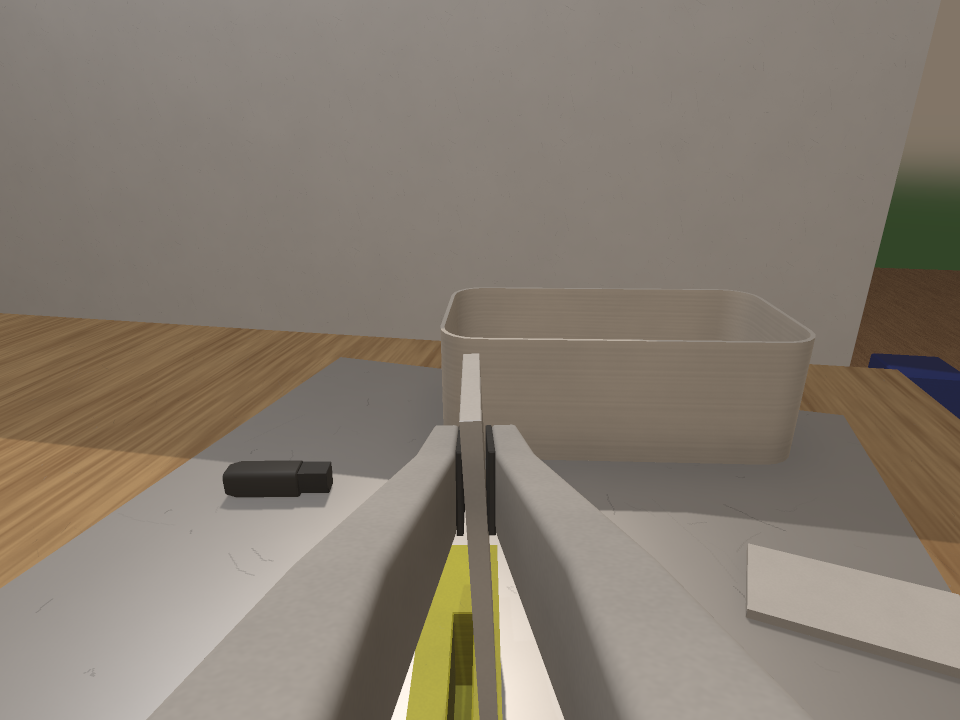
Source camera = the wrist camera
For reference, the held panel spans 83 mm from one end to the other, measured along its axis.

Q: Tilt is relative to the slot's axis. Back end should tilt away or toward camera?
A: toward
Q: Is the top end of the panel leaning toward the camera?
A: No
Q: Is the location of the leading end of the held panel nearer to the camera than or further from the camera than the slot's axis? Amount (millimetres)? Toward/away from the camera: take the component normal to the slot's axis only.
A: further, 0.3 mm
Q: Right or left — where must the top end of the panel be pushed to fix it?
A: It must be pushed to the right.
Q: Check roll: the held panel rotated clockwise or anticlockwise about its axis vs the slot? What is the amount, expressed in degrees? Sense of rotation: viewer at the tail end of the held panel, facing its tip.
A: anticlockwise, 1°
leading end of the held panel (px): (486, 651)
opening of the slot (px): (461, 675)
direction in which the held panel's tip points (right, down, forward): [0.05, 0.95, 0.32]
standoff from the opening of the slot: 8.9 mm
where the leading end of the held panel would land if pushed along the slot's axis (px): (486, 673)
